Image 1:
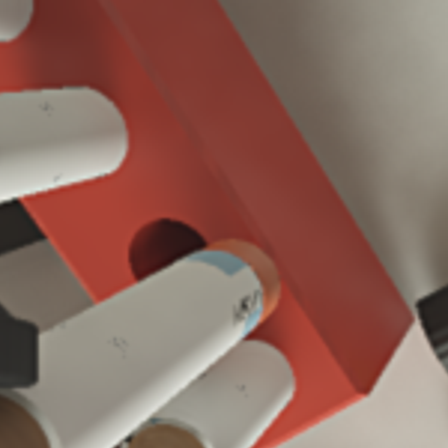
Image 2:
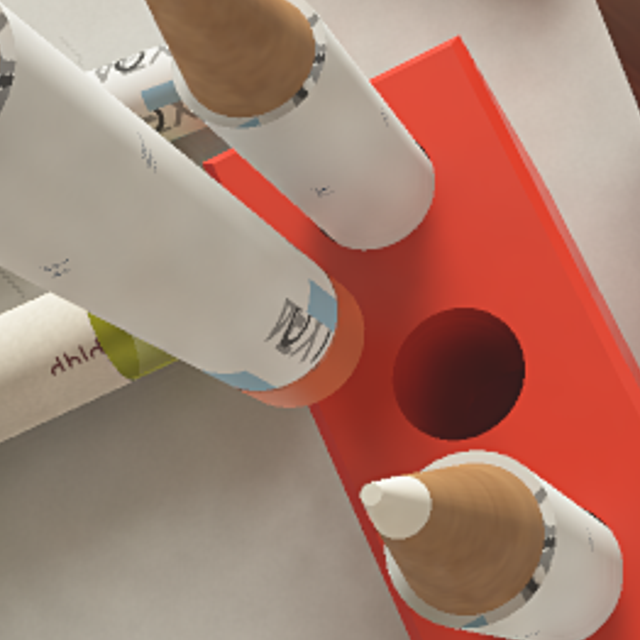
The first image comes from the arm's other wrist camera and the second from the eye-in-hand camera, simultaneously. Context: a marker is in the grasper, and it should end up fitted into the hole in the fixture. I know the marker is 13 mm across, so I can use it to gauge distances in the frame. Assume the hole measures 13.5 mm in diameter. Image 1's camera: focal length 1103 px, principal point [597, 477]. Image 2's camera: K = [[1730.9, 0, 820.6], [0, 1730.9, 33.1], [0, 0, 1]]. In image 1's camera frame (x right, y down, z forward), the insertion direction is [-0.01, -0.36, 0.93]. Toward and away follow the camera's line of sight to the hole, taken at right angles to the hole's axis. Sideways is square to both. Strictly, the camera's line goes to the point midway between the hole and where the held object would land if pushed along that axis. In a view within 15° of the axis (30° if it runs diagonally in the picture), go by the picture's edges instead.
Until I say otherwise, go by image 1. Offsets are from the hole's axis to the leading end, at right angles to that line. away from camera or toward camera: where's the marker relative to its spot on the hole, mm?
toward camera, 11.1 mm

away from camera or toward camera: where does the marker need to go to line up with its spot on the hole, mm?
away from camera, 11.1 mm

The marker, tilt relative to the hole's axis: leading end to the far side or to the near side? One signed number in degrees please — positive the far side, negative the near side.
0
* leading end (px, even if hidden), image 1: [238, 281]
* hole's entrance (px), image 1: [171, 261]
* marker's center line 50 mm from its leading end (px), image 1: [105, 371]
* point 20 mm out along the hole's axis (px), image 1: [122, 286]
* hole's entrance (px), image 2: [458, 373]
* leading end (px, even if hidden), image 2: [300, 341]
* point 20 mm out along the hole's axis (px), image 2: [412, 333]
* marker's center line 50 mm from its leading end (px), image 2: [87, 200]
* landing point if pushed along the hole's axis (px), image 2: [328, 360]
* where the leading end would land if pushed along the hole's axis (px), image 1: [256, 269]

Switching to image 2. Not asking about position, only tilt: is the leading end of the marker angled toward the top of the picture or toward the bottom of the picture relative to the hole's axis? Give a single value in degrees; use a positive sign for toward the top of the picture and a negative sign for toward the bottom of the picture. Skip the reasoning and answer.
0
